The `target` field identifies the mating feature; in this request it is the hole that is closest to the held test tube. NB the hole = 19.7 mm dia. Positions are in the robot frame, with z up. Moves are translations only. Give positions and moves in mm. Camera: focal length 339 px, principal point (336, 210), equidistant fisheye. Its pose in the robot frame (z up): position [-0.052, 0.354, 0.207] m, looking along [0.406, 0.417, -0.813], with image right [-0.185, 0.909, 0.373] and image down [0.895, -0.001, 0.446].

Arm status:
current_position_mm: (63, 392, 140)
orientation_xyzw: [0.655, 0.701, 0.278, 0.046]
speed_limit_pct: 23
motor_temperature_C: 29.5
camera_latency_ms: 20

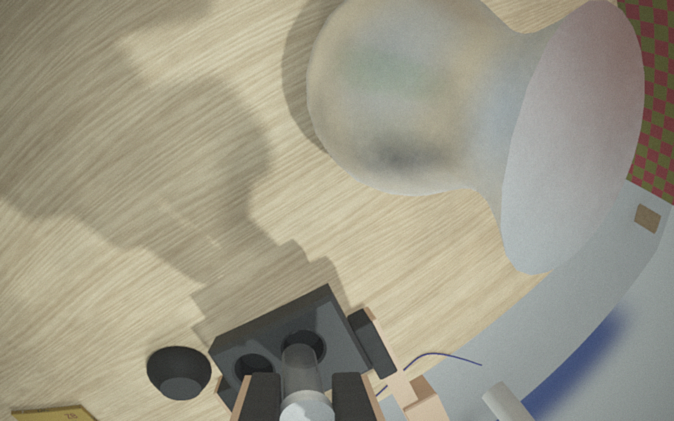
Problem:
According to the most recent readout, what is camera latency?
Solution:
20 ms

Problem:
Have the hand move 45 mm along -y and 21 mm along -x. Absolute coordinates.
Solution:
(42, 347, 140)

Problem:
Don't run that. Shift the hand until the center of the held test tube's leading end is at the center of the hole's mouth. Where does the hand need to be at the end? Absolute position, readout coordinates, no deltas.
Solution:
(60, 395, 138)
